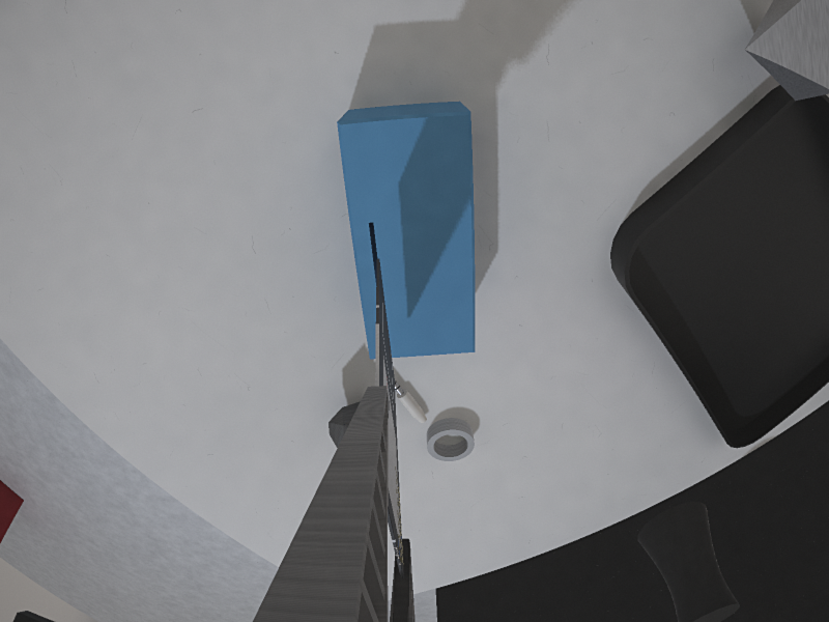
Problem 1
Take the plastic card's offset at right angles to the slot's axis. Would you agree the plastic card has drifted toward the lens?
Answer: No
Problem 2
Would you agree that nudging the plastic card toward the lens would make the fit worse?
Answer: No
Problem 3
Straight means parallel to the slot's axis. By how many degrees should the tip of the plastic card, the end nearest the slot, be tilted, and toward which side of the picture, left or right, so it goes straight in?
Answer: 2.9° to the right
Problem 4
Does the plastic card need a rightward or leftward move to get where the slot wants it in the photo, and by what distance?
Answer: Leftward, 4.1 mm
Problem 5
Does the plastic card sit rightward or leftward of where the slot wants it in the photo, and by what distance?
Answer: Rightward, 4.1 mm
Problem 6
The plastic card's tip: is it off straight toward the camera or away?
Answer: Toward, by 2.0°.
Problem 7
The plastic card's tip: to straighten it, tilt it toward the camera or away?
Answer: Away, by 2.0°.
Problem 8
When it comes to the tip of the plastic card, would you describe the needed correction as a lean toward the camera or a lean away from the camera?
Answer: Away
